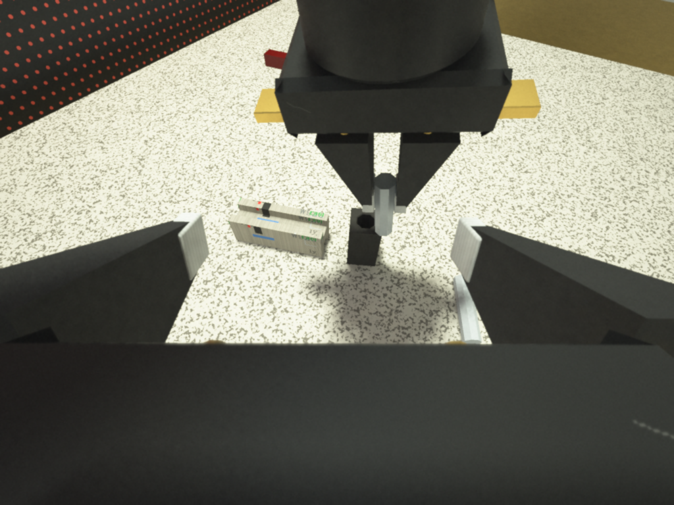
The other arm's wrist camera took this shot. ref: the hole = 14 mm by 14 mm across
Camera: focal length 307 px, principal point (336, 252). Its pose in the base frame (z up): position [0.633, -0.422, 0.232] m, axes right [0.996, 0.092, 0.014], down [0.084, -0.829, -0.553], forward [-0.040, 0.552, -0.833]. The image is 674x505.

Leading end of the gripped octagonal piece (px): (383, 228)
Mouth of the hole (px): (366, 220)
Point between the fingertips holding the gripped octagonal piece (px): (384, 201)
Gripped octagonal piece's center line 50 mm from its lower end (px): (385, 185)
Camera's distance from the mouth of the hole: 24.2 cm
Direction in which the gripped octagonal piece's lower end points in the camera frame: [0.12, 0.46, 0.88]
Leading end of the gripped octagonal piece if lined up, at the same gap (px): (366, 218)
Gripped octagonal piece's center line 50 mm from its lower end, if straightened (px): (395, 179)
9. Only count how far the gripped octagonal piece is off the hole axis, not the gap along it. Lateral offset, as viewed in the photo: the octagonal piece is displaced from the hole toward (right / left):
Right
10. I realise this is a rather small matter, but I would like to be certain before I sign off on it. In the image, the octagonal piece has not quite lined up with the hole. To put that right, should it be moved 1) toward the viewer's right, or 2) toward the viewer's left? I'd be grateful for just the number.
2
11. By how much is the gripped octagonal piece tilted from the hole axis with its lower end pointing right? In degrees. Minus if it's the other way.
+6
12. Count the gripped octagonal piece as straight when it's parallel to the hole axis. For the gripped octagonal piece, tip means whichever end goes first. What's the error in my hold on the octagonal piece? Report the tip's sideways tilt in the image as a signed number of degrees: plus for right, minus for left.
6°
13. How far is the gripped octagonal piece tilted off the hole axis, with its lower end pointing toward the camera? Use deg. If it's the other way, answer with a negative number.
-8
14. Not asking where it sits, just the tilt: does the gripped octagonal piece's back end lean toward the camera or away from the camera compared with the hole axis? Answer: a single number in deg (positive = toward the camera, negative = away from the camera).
+8
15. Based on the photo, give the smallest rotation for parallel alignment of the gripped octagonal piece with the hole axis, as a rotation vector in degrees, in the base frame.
[-7, 7, 0]
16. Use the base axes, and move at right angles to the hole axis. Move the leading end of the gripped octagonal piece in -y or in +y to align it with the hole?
+y
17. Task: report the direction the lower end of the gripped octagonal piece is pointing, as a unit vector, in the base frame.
[0.12, 0.12, -0.99]
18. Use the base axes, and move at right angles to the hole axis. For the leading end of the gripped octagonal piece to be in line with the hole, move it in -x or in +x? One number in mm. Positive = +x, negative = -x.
-13
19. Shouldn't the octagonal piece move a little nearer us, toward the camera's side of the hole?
No
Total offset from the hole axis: 16 mm
